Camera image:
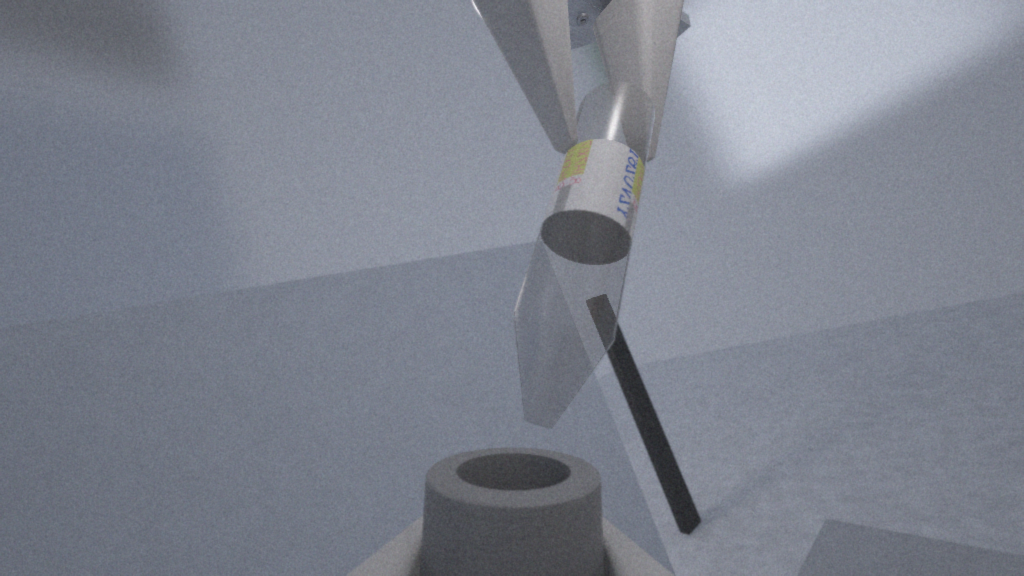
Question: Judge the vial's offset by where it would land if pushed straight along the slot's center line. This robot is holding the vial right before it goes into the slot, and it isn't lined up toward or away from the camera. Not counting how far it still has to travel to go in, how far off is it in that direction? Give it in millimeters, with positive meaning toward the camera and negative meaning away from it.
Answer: +5.5 mm

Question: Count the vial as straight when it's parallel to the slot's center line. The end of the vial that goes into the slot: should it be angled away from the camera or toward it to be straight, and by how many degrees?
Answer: Away from the camera, 13°

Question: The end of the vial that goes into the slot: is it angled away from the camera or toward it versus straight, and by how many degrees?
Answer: Toward the camera, 13°

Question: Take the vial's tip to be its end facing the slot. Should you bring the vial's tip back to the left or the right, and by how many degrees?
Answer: The right, 15°

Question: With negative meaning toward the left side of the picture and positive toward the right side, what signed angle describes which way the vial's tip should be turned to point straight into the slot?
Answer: +15°

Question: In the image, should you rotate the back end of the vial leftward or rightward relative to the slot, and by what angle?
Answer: Leftward, 15°

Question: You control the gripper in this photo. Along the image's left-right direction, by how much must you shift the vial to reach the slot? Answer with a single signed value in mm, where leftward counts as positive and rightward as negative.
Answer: +5.7 mm

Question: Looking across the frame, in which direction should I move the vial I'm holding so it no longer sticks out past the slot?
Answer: To the left.
